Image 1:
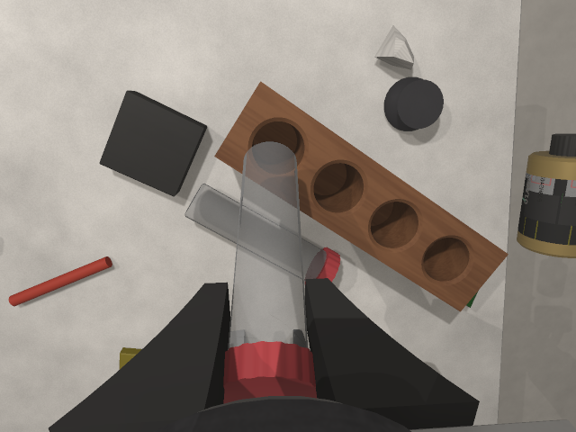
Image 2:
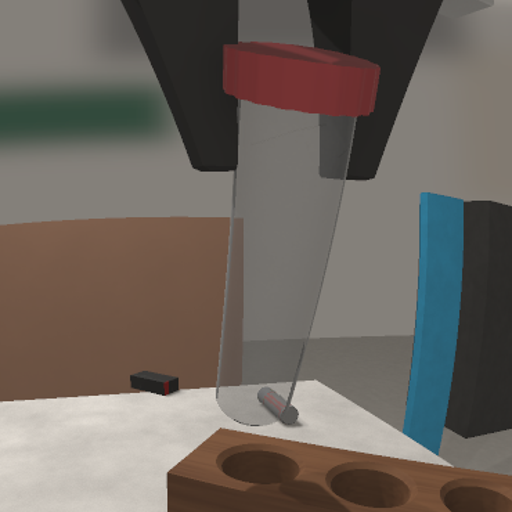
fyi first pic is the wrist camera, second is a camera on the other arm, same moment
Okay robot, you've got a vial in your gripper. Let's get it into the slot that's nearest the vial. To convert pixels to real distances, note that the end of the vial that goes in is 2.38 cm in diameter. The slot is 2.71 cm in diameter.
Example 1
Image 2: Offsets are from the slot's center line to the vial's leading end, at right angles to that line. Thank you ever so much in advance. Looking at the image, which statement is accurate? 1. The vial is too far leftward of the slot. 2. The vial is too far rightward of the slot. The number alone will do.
1
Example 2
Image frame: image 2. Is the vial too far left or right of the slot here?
left
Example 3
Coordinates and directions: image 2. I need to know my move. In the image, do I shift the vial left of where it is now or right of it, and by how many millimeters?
Right of it, 3.8 mm
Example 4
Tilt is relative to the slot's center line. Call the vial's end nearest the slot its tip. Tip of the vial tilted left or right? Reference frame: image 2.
Left
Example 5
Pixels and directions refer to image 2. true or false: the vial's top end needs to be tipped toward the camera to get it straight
false
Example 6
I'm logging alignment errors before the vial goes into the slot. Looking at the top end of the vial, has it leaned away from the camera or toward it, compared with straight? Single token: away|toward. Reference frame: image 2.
toward
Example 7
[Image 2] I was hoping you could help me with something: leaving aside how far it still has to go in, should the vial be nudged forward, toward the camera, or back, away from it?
back
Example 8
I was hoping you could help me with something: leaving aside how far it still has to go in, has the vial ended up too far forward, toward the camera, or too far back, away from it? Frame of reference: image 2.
forward
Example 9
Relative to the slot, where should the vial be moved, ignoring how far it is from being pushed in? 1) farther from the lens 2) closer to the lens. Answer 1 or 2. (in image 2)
1
